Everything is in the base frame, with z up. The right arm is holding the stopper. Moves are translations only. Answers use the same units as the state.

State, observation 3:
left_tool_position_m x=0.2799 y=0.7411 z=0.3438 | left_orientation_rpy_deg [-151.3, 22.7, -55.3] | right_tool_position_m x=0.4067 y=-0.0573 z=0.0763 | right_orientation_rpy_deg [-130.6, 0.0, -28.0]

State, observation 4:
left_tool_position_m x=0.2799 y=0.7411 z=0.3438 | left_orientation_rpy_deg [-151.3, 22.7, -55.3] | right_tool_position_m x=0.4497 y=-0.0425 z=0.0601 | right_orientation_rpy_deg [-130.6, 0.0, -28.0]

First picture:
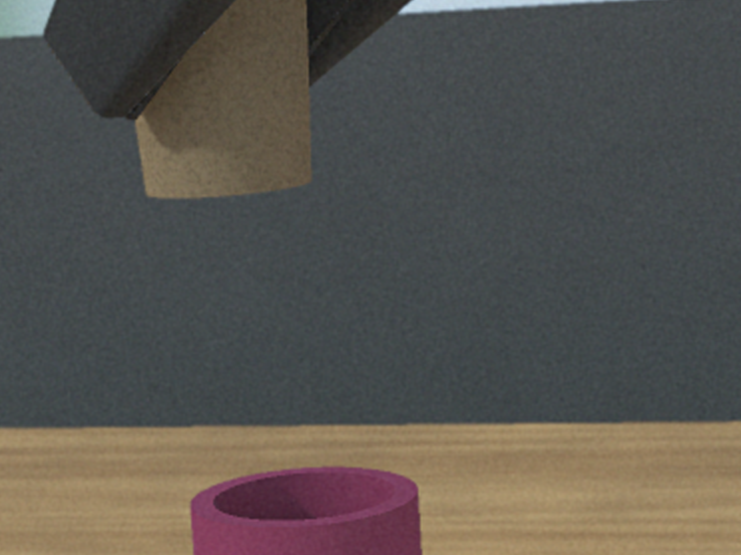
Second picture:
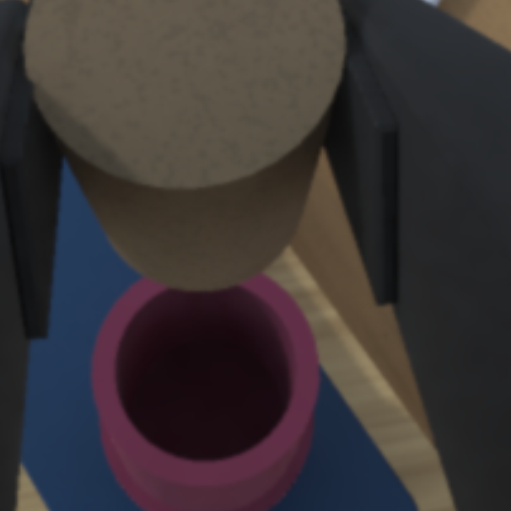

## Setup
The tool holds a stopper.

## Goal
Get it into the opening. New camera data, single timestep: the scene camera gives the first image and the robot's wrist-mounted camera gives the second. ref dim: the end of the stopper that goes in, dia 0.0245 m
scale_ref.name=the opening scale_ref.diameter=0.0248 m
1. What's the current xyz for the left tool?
x=0.2799 y=0.7411 z=0.3438
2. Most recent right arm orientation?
[-130.6, 0.0, -28.0]
